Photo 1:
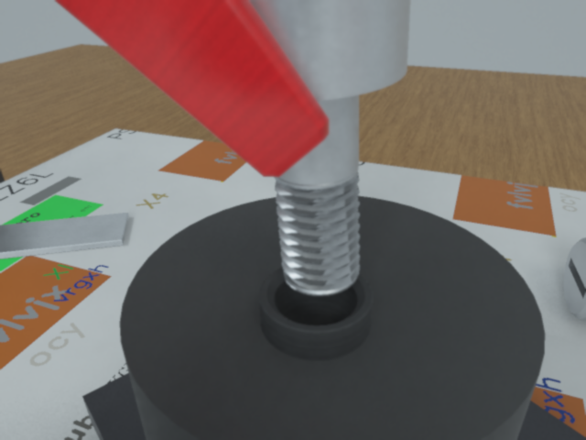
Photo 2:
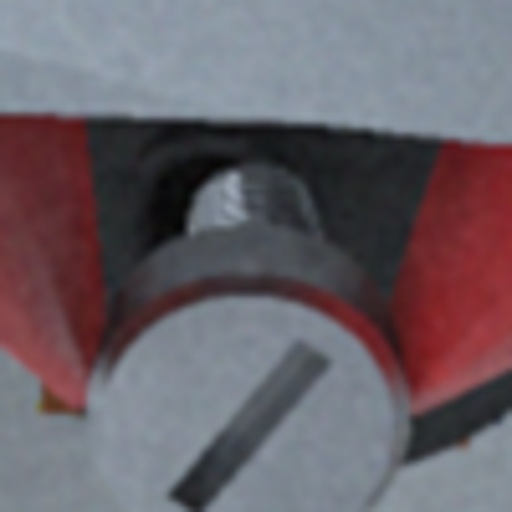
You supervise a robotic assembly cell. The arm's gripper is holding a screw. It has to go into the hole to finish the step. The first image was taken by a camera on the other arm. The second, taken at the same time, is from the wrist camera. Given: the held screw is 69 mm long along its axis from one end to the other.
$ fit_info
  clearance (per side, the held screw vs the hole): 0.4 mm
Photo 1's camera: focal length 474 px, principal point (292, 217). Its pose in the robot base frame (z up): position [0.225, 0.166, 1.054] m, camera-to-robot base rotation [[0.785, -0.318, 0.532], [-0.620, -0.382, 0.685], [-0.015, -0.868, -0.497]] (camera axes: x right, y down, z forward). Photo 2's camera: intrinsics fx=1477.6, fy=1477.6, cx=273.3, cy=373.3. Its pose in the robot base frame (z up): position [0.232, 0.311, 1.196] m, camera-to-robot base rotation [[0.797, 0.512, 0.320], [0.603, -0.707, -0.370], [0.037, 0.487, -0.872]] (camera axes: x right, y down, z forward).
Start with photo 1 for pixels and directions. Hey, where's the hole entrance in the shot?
(315, 291)
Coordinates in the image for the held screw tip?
(321, 272)
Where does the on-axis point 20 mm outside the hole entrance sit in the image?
(316, 221)
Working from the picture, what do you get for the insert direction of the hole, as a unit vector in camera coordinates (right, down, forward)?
[0.01, 0.87, 0.50]
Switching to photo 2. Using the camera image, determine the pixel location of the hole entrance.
(211, 220)
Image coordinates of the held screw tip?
(255, 220)
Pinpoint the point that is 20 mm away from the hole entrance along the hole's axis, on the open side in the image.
(211, 274)
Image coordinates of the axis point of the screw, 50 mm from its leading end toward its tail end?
(250, 358)
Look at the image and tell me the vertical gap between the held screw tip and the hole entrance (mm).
0.7 mm
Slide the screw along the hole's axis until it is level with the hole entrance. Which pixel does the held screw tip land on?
(255, 218)
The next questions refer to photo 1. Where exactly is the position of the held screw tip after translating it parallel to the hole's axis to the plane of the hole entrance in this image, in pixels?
(321, 275)
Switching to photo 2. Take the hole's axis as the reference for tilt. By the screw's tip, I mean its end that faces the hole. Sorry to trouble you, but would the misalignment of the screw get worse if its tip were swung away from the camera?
Yes
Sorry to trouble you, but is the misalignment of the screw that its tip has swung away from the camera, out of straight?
Yes
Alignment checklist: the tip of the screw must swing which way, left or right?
left
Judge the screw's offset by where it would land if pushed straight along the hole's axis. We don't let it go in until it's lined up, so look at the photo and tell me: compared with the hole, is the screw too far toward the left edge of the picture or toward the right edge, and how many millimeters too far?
Toward the right edge, 6.9 mm
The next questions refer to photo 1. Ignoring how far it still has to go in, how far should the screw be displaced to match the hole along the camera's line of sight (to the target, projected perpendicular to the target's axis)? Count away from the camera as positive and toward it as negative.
-6.8 mm
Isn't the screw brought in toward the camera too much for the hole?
No
